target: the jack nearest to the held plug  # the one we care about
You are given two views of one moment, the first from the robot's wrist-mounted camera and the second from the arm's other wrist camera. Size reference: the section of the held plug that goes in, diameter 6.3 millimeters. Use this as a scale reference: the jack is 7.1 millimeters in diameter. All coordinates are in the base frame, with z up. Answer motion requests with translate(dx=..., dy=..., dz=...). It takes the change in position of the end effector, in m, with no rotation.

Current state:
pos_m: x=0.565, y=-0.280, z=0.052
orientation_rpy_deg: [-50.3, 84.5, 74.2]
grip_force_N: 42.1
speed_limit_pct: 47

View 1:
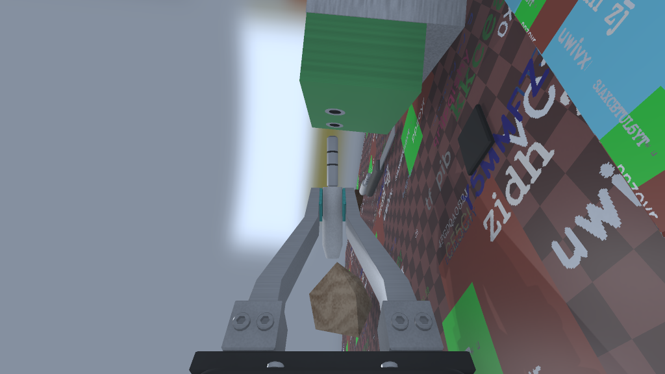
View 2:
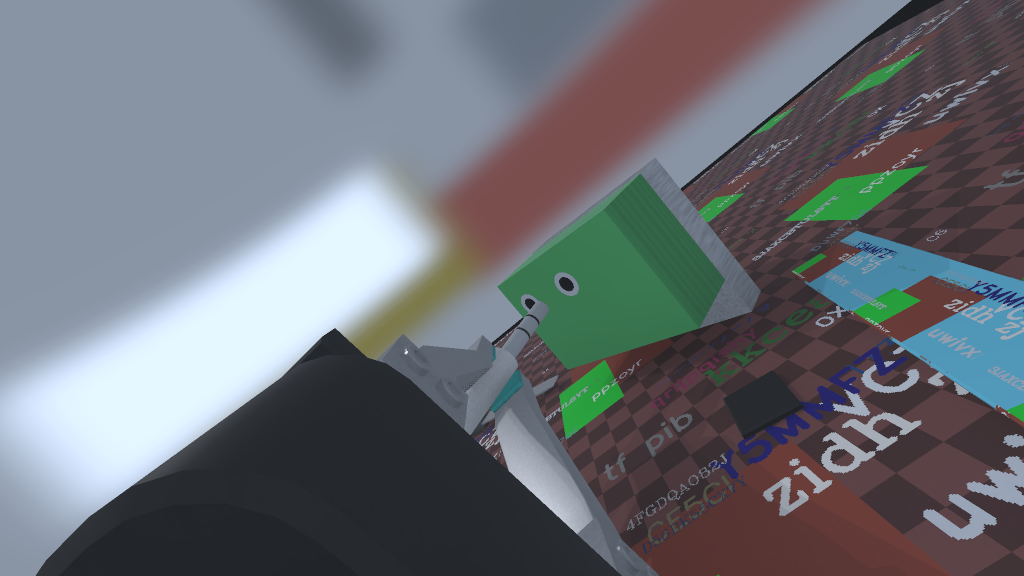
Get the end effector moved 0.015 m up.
translate(dx=0.000, dy=0.000, dz=0.015)
